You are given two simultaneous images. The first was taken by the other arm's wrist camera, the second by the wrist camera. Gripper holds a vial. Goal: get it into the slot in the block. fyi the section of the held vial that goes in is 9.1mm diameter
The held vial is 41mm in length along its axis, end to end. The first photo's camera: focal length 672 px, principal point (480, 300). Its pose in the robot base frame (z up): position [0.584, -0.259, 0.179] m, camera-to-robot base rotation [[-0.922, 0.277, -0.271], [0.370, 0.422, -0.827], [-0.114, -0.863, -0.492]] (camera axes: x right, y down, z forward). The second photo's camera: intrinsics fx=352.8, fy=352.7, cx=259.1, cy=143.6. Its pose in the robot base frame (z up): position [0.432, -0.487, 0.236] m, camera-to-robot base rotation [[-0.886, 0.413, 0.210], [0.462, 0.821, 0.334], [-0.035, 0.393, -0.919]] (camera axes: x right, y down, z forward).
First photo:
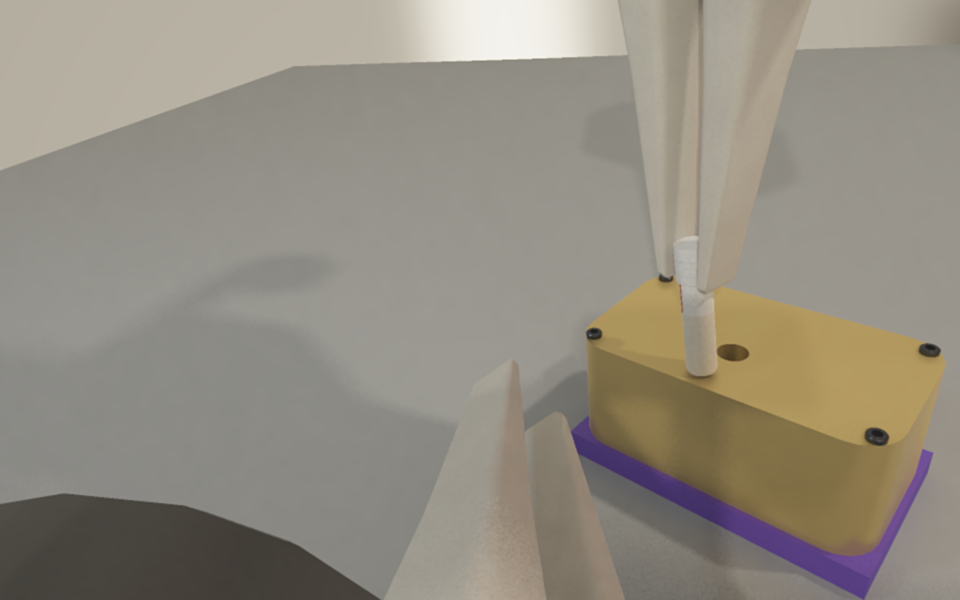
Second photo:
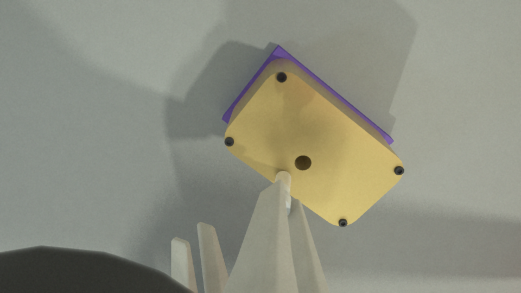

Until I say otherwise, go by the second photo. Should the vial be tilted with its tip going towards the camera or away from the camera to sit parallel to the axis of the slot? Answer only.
Towards
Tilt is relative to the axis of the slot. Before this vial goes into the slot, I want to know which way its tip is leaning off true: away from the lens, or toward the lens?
Away from the lens
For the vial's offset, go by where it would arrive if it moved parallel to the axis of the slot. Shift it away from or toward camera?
Toward
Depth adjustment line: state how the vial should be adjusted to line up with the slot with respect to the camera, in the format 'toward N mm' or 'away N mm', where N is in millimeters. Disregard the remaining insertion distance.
toward 7.8 mm
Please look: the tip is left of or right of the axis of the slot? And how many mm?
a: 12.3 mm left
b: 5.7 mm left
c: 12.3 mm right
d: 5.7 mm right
a
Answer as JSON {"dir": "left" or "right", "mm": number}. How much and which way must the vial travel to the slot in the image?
{"dir": "right", "mm": 12.3}
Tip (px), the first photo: (701, 369)
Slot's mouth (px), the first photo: (732, 352)
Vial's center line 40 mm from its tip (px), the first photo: (693, 246)
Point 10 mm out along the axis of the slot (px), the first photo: (734, 325)
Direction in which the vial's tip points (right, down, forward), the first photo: [0.18, 0.91, 0.37]
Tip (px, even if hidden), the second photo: (283, 177)
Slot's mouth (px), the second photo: (302, 163)
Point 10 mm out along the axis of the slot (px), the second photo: (304, 170)
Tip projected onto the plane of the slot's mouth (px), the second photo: (283, 176)
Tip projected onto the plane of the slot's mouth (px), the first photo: (701, 371)
